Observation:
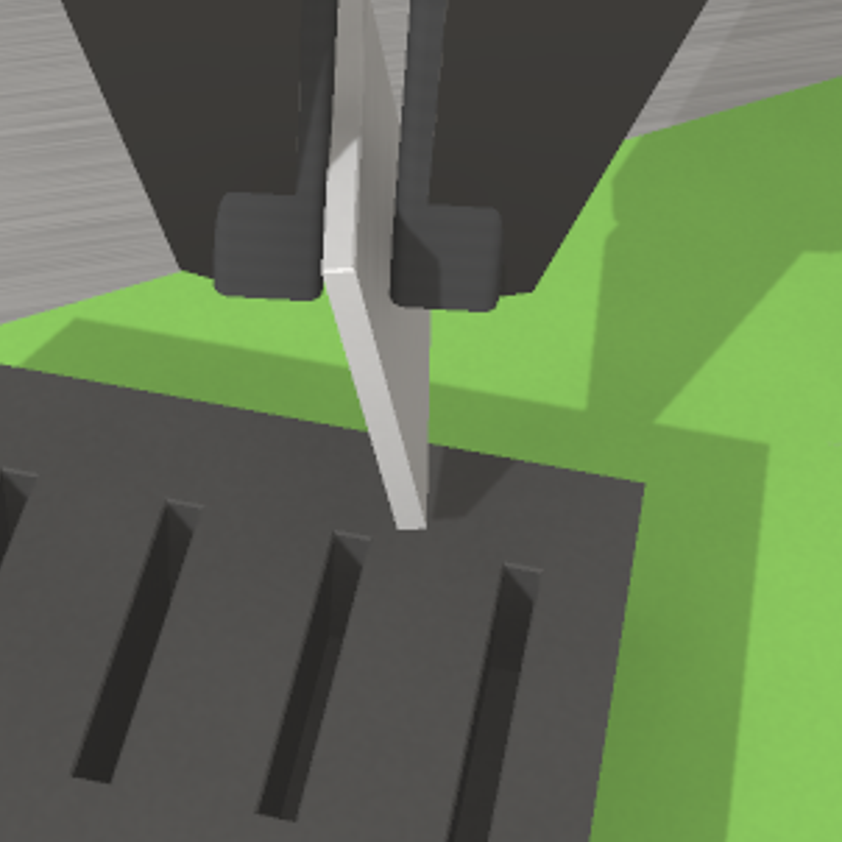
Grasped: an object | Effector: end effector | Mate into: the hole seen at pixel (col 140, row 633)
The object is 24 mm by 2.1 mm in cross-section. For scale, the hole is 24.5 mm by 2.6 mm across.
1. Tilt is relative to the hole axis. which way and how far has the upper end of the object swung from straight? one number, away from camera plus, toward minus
-9°
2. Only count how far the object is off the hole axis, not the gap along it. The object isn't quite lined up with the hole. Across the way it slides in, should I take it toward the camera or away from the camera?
toward
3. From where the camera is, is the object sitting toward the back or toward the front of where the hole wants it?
back
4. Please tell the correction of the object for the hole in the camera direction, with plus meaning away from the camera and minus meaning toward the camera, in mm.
-19.6 mm
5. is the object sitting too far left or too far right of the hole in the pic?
too far right
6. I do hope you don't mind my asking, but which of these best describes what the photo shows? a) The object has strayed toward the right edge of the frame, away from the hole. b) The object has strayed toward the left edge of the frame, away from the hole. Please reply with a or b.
a
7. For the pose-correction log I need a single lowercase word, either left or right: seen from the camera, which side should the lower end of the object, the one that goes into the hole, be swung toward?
left
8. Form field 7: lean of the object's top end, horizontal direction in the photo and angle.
Left, 12°
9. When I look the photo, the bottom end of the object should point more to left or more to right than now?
left
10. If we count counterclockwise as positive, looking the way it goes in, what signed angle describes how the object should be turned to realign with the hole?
-9°
